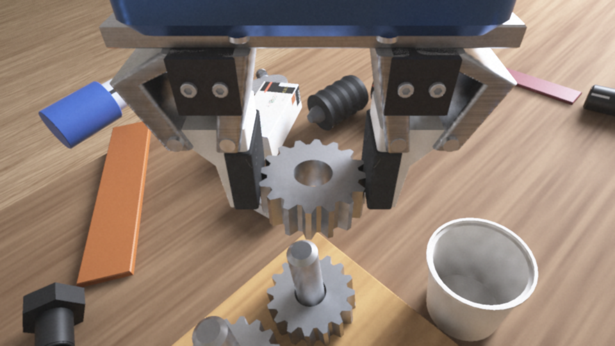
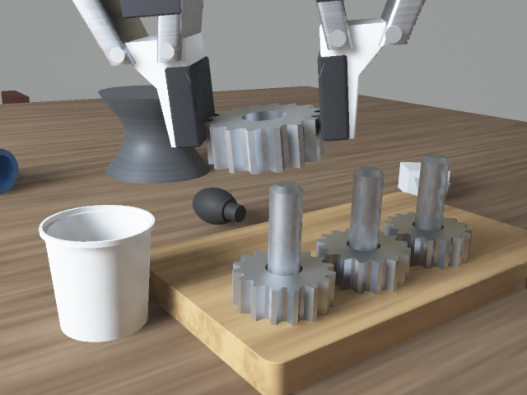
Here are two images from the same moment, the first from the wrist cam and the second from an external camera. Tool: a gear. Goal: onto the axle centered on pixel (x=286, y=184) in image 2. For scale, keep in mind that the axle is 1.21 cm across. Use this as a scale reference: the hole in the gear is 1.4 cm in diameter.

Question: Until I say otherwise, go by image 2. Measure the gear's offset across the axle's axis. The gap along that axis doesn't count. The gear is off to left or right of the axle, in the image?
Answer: Left

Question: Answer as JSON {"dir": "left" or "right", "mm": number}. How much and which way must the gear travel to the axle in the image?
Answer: {"dir": "right", "mm": 7}

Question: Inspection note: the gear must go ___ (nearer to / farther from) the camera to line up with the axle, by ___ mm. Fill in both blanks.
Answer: Farther from, 13 mm

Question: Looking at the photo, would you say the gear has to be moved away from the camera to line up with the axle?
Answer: Yes

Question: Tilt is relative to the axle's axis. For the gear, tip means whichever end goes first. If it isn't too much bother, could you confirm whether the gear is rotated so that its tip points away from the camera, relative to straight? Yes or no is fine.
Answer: Yes

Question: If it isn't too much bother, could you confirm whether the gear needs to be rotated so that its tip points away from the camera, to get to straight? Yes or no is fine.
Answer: No
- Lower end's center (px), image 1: x=313, y=198
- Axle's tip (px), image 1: x=301, y=250
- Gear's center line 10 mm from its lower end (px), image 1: x=313, y=179
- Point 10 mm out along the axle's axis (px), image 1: x=298, y=235
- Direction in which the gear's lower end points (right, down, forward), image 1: [0.00, 0.74, 0.67]
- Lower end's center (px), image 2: x=267, y=155
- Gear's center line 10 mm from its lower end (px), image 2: x=264, y=125
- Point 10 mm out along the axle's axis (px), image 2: x=287, y=156
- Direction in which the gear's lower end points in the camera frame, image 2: [0.08, 0.93, 0.35]
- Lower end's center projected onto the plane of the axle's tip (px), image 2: x=266, y=194
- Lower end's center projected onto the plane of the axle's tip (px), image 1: x=316, y=220

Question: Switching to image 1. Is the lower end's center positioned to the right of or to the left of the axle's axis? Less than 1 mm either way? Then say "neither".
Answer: Right

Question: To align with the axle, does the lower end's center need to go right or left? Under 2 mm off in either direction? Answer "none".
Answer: Left

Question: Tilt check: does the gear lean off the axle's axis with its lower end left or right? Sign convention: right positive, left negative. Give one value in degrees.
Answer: -6

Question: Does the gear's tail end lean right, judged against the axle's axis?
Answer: Yes

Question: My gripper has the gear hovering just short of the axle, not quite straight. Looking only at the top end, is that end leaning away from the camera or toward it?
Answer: Away from the camera.

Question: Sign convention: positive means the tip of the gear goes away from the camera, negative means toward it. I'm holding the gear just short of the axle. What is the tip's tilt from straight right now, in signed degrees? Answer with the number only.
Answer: -3
